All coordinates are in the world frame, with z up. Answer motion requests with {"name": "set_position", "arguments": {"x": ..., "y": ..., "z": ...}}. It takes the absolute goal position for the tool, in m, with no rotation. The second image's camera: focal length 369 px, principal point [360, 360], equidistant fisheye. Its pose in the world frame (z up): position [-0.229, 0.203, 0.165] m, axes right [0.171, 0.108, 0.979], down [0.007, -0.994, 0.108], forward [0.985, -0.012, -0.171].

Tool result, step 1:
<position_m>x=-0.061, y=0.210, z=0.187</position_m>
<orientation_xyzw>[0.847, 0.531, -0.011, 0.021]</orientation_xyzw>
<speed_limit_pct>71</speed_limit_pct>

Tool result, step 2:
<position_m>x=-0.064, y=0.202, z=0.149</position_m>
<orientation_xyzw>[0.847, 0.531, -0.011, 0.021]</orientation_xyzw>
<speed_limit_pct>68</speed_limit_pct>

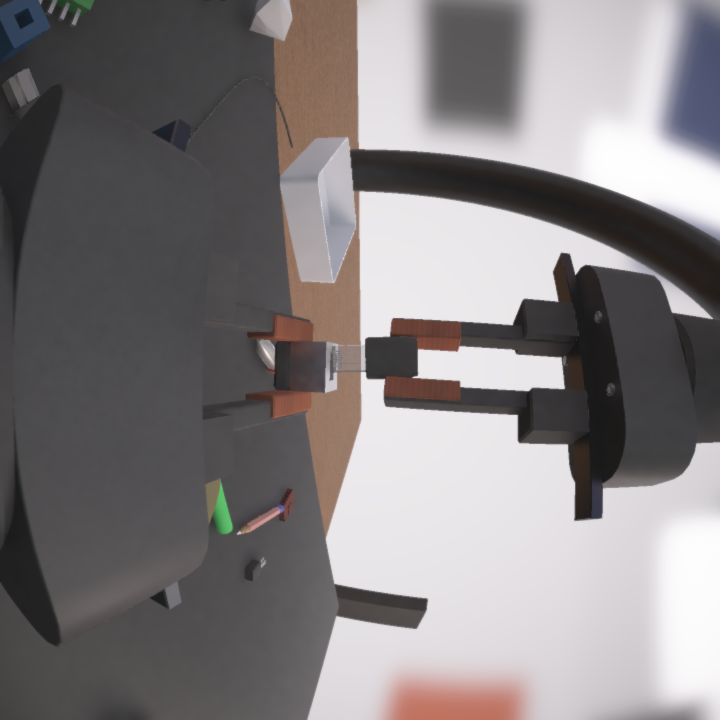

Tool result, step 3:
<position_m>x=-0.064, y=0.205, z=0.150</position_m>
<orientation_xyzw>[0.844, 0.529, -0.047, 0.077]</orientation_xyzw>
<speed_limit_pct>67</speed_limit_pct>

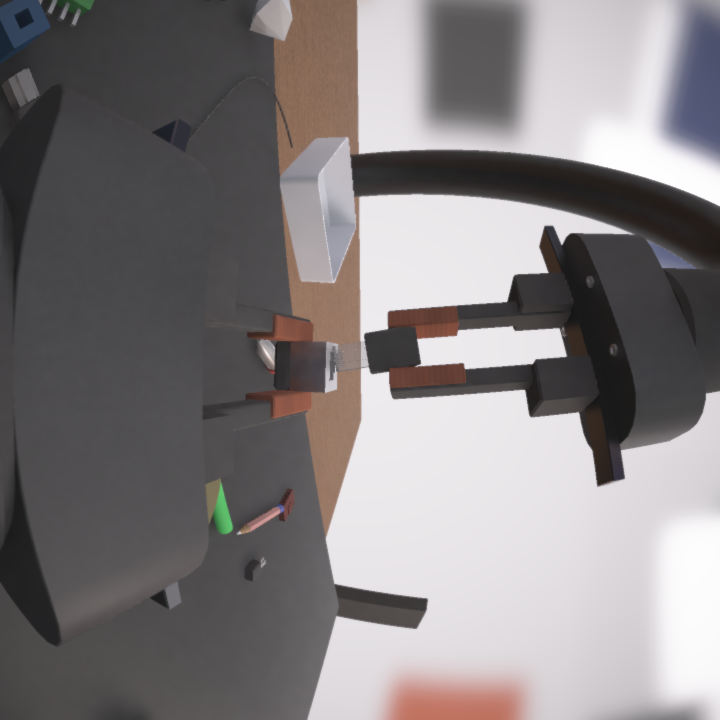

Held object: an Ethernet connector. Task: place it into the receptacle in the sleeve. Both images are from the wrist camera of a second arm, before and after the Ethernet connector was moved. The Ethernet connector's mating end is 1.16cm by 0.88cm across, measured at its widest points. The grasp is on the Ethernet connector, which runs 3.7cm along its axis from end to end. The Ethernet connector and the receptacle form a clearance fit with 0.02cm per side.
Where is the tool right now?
x=-0.064, y=0.205, z=0.150
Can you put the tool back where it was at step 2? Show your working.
Now at x=-0.064, y=0.205, z=0.150
Move by x=0.000, y=-0.003, z=-0.001
x: -0.064 + 0.000 = -0.064
y: 0.205 - 0.003 = 0.202
z: 0.150 - 0.001 = 0.149
Answer: {"name": "set_position", "arguments": {"x": -0.064, "y": 0.202, "z": 0.149}}
